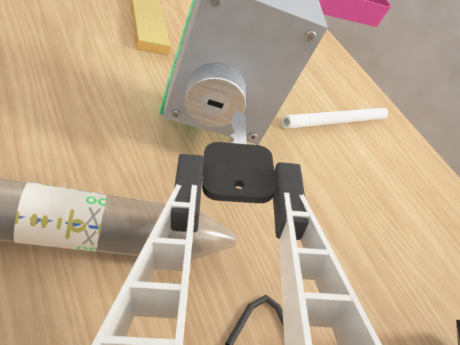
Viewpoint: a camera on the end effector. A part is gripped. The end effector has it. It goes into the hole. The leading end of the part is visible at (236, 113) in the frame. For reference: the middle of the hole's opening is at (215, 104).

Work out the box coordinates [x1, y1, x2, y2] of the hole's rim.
[206, 99, 224, 108]

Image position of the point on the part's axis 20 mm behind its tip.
(237, 144)

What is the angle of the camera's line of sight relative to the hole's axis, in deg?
38

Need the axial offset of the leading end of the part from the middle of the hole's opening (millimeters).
9.2

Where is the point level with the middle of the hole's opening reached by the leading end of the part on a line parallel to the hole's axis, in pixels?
(236, 100)

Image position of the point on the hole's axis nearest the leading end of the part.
(214, 117)

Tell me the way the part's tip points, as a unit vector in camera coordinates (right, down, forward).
[-0.01, -0.74, 0.67]

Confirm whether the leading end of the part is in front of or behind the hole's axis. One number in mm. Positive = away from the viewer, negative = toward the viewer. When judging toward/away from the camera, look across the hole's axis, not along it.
-2.5

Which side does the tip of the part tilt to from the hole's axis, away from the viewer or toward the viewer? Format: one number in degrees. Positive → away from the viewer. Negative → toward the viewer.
0
